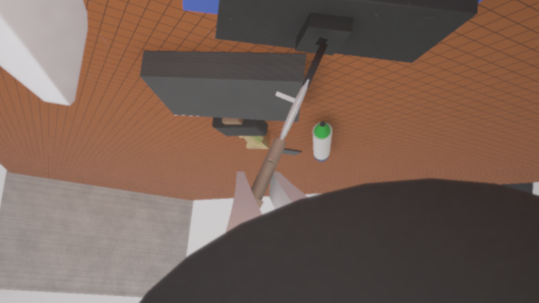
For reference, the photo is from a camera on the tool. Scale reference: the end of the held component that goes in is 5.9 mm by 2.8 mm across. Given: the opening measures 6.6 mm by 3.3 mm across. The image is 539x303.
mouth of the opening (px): (321, 42)
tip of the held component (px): (323, 45)
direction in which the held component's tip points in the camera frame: [0.40, -0.91, -0.04]
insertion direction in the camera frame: [0.13, -0.99, 0.09]
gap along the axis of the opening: 0.30 cm
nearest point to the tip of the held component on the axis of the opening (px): (320, 49)
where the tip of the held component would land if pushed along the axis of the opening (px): (324, 38)
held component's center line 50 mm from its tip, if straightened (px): (310, 171)
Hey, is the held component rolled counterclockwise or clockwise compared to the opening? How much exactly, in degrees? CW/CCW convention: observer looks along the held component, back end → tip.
Hard to tell from this view: probably between 6 degrees clockwise and 24 degrees counterclockwise. I'd look again from closer, or from another side.
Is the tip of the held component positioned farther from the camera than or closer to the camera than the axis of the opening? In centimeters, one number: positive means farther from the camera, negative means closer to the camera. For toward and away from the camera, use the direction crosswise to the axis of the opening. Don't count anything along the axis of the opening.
-0.31
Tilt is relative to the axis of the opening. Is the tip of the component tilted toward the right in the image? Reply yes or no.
yes
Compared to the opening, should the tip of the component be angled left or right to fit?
Left.
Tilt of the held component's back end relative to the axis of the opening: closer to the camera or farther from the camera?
farther
